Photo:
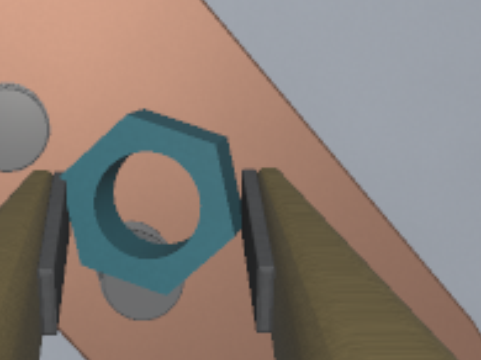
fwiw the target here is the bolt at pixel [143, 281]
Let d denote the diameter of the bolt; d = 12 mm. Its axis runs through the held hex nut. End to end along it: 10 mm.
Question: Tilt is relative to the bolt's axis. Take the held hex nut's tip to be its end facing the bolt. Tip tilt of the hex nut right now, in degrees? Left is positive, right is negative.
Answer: -17.8°
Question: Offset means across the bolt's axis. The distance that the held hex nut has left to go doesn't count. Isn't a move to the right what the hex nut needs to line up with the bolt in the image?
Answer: No
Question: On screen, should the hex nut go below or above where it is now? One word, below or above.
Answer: below
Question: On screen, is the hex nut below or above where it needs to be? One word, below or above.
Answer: above
